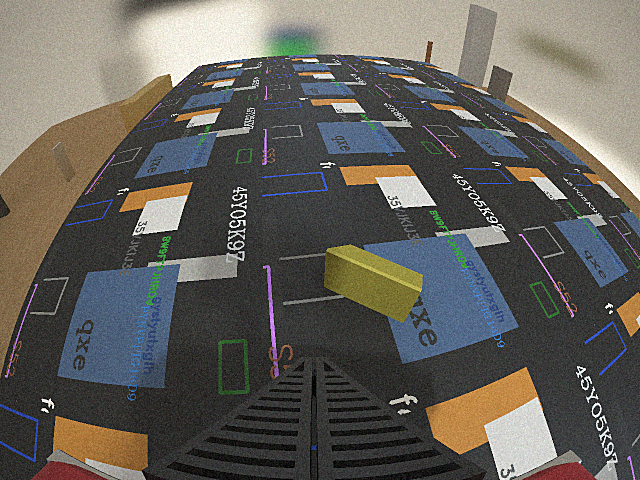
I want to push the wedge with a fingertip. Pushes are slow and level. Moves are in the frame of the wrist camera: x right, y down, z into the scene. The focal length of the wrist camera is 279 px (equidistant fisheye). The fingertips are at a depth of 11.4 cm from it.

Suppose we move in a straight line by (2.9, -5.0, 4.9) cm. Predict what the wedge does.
It slides, and turns clockwise by about 35° (seen from above).

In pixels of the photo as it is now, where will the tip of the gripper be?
(364, 249)

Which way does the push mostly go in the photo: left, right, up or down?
up

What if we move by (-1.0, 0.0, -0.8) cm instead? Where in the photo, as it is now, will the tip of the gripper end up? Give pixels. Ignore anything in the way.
(289, 375)

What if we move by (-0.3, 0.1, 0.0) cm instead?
(306, 369)

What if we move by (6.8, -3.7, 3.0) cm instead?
(439, 275)
